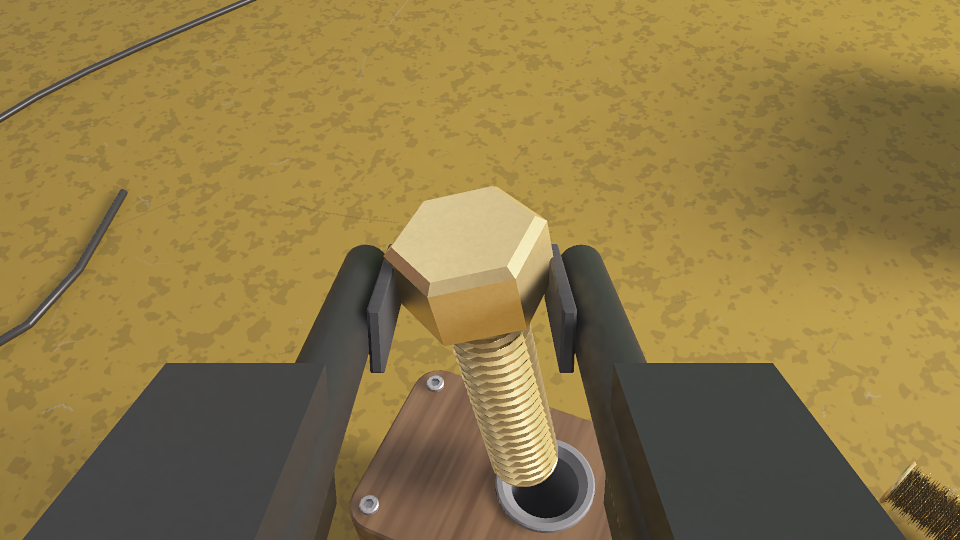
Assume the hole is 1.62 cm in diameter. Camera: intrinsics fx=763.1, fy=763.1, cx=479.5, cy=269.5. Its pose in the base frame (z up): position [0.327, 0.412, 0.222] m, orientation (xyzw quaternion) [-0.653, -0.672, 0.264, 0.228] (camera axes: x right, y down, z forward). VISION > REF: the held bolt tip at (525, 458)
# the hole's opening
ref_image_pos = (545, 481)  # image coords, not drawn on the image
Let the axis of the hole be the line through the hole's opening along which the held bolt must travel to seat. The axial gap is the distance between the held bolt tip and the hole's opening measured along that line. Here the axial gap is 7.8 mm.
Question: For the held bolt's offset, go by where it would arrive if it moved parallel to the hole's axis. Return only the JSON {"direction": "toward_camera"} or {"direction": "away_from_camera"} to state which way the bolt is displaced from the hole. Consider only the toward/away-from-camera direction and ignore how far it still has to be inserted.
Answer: {"direction": "away_from_camera"}
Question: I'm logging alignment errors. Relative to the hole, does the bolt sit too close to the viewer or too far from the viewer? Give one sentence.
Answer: It sits too far from the viewer.
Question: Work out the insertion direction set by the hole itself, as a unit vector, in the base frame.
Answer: [0.00, 0.00, -1.00]
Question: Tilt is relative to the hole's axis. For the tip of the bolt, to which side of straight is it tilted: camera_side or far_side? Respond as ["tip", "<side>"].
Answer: ["tip", "camera_side"]
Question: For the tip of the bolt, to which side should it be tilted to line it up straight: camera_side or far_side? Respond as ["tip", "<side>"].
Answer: ["tip", "far_side"]
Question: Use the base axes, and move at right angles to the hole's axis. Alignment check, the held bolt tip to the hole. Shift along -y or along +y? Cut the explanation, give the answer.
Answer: +y
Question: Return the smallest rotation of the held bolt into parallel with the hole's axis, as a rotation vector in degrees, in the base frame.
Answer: [-9, 5, 0]
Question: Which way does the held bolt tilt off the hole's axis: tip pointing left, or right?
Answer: right
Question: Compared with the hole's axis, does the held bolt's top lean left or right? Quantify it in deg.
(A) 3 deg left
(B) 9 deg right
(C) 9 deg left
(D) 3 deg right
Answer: C
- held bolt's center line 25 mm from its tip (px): (507, 392)
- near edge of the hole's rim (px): (544, 514)
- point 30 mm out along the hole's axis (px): (548, 417)
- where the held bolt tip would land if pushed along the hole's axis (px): (525, 473)
